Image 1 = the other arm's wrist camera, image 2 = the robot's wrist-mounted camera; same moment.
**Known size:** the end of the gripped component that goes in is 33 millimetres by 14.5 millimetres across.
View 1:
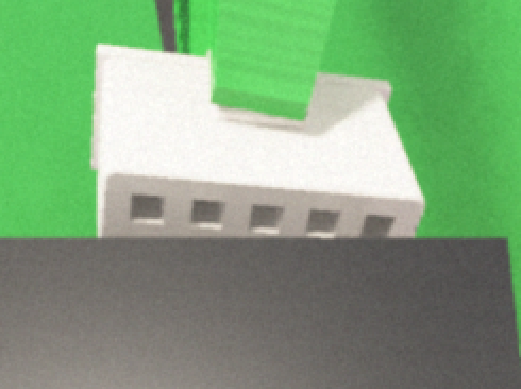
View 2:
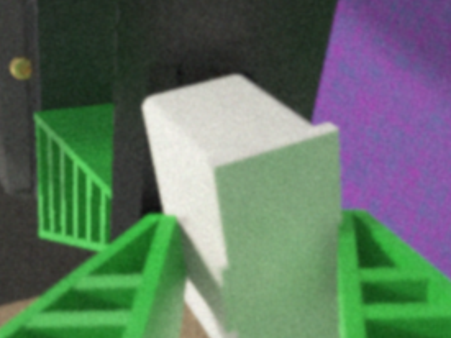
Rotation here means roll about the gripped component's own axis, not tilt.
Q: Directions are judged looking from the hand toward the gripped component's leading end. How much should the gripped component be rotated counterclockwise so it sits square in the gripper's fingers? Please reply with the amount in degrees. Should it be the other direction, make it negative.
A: -1.8
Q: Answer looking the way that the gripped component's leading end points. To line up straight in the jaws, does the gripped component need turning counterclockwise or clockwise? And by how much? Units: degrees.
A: 1.8° clockwise
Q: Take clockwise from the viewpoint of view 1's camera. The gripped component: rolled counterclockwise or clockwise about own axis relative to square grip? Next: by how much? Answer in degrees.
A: 1.8° clockwise
